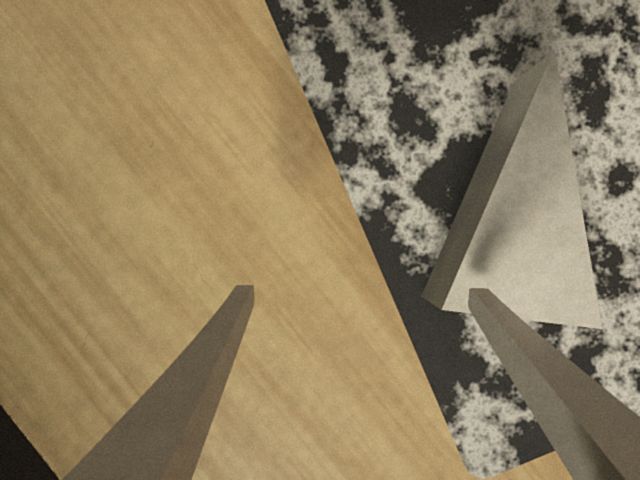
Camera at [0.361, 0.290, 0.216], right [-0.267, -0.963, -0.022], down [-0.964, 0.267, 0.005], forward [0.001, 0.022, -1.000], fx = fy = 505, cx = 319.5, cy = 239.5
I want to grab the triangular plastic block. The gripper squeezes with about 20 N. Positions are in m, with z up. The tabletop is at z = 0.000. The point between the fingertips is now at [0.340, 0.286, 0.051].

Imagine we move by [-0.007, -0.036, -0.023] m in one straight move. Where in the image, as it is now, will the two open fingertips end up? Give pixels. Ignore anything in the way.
[361, 279] and [552, 281]

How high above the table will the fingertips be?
0.028 m

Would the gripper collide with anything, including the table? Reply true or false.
true

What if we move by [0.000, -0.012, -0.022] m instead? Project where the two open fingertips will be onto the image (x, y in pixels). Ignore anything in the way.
[293, 278] and [482, 281]

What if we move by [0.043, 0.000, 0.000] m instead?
[219, 169] and [433, 170]

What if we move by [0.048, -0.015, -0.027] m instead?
[270, 154] and [454, 156]

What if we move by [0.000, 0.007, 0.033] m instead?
[210, 314] and [478, 318]
